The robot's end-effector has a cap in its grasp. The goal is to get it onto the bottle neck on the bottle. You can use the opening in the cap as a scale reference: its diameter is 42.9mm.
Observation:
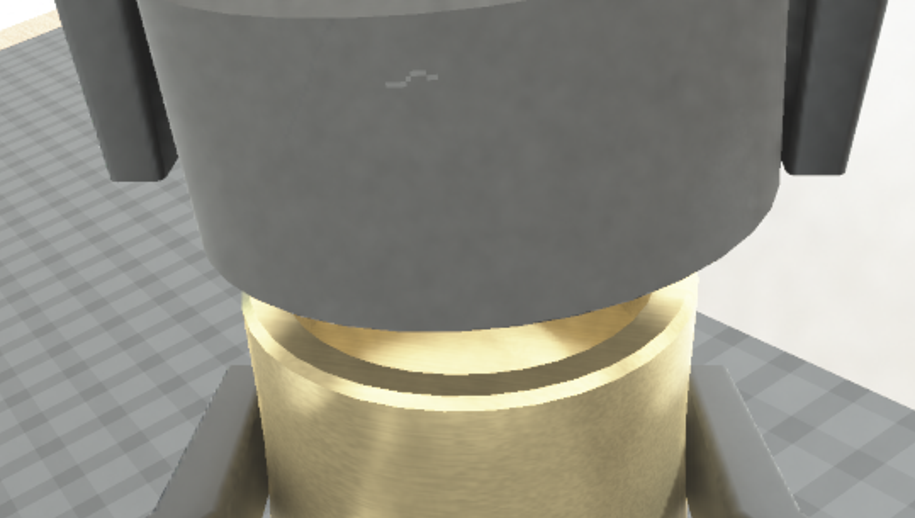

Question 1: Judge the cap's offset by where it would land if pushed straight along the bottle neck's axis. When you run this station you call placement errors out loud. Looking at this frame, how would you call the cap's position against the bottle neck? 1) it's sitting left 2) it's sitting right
2

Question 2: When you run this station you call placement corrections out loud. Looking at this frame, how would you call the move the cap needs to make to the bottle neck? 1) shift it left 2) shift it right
1

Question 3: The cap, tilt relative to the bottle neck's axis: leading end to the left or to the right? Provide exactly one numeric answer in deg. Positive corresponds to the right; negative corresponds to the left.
+4.3

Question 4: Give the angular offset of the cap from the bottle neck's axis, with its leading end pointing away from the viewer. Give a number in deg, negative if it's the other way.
-2.8

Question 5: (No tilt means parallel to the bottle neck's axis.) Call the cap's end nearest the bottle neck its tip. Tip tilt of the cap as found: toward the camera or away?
As found, the tip is tilted 2.8° toward the camera.

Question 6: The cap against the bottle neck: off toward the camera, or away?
toward the camera

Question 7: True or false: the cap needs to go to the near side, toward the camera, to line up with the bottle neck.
False
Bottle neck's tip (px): (469, 264)
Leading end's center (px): (485, 184)
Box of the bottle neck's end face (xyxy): [249, 167, 689, 395]
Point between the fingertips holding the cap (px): (474, 147)
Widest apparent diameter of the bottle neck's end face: 440 px
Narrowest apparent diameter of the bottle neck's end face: 227 px
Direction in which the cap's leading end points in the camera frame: [0.10, 0.82, 0.57]
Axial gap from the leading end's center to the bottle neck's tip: 10 mm
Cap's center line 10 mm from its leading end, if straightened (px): (482, 65)
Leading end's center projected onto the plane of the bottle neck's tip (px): (488, 287)
